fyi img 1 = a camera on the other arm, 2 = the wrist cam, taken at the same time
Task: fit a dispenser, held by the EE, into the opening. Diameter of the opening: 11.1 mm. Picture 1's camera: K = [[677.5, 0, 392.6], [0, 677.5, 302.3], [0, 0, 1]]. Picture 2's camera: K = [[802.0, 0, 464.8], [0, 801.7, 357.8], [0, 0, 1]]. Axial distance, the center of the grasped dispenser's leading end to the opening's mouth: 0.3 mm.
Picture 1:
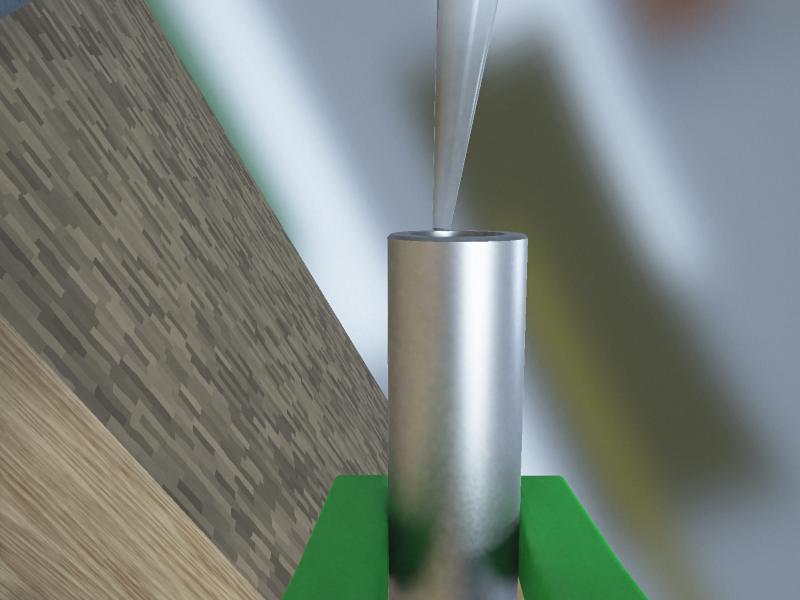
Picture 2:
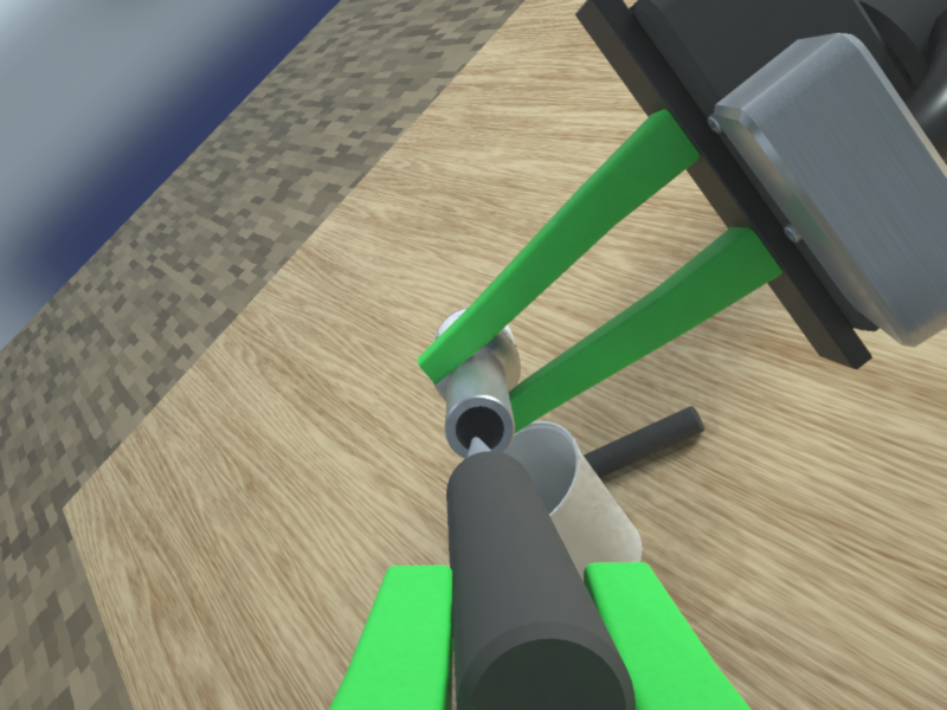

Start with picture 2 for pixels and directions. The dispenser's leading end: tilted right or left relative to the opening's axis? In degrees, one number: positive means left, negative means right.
2

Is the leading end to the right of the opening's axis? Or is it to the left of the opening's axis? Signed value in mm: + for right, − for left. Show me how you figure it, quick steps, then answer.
Leading end at (476, 441), opening at (479, 429)
Gap along the axis ≈ 0.3 mm
Pushed straight in, it lands at (476, 441)
Its miss has a component of 4.5 px left
Scale that way ≈ 4.39 px/mm
Offset = 4.5 / 4.39 = 1.0 mm
Final answer: -1.0

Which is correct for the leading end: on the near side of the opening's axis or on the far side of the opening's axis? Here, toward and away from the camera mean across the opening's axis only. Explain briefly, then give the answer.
Picture 2: leading end at (476, 441), opening at (479, 429)
Picture 1: leading end at (441, 229), opening at (456, 233)
Let g be the gap along the axis, d the offset away from picture 2's camera, and s the offset to the right in picture 2
s ≈ -1.0 mm
In picture 2 it looks 2.8 mm out along the axis: 0.32 g + 0.95 d + 0.01 s = 2.8
In picture 1 it looks 0.4 mm out along the axis: 1.0 g + 0.03 d - 0.05 s = 0.4
Solving: g = 0.3 mm, d = 2.9 mm
Final answer: far side

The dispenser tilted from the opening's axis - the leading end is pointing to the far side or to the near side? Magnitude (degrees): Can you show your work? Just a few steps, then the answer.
If it were straight, the dispenser would be seen about 19° from end-on
It's seen about 11° from end-on
Its tail end leans 19 - 11 = 8° to the near side, so its leading end points to the far side
Final answer: far side, 8°

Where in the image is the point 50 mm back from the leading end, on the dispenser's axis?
(490, 497)

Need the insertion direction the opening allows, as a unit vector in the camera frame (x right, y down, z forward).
[0.00, -0.23, 0.97]

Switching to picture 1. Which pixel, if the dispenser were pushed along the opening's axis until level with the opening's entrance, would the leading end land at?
(441, 232)

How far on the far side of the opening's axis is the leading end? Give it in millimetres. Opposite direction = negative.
2.3

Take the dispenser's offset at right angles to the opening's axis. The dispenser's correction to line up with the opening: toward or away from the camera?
Toward

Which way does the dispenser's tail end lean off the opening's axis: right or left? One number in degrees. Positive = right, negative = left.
6

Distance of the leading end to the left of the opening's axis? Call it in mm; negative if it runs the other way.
1.8

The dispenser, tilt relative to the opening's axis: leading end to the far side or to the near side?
far side
